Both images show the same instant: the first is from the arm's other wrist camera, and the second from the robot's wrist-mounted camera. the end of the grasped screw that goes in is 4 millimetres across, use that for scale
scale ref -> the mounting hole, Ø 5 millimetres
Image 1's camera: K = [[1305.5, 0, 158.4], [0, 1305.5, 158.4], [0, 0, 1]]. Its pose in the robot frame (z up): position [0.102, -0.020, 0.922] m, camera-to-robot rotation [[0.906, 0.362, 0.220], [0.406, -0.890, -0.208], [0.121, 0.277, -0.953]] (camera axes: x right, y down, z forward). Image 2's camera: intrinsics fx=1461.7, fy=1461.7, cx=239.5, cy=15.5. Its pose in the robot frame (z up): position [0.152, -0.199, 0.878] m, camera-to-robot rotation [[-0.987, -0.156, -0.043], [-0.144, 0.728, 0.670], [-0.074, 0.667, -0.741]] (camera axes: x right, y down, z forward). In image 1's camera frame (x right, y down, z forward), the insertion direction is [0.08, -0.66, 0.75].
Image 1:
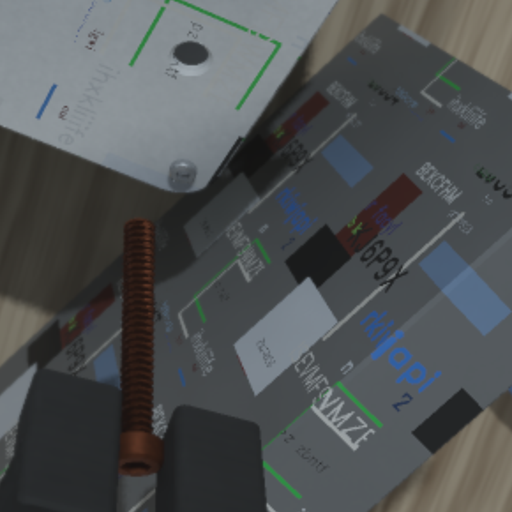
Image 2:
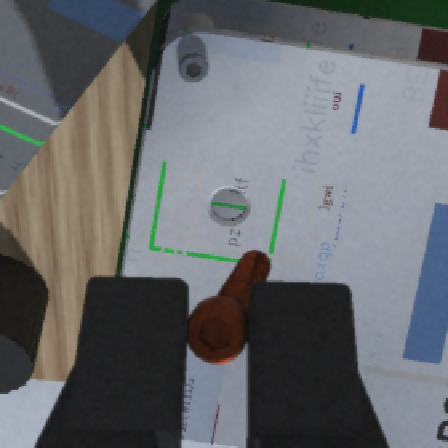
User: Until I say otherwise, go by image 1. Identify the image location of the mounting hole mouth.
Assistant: x=190, y=58

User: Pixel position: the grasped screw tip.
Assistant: x=139, y=225

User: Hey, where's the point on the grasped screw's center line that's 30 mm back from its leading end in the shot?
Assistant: x=135, y=455

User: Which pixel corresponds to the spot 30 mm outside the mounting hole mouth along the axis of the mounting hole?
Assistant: x=175, y=206

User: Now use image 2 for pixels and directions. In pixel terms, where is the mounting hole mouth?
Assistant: x=228, y=206

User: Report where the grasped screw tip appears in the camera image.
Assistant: x=255, y=265

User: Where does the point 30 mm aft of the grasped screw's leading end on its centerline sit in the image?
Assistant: x=217, y=330

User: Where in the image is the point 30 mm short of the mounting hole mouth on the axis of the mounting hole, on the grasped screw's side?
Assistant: x=227, y=301

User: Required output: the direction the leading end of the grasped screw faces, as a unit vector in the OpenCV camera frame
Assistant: [0.13, -0.04, 0.99]

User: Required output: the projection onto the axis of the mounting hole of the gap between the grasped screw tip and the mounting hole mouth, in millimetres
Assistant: 30.0 mm

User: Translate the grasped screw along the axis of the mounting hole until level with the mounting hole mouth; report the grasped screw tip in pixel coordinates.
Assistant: x=252, y=174

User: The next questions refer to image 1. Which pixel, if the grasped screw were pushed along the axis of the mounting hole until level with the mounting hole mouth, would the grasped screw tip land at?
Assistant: x=158, y=77

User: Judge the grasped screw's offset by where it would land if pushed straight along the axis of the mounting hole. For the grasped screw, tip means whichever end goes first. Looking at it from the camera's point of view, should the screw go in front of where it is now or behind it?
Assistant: front

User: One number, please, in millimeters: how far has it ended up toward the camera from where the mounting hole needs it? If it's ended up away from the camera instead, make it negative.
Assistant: -4.0 mm

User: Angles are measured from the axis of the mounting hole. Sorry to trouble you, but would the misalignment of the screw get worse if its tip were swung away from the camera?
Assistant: No

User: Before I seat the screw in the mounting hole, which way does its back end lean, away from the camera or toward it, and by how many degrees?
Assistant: Away from the camera, by 13.5 degrees.

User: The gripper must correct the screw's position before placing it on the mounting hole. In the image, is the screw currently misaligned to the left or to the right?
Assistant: To the left

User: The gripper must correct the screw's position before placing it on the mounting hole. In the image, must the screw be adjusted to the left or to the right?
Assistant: To the right

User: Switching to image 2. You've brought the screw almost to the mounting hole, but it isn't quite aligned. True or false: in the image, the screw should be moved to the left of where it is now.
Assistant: True
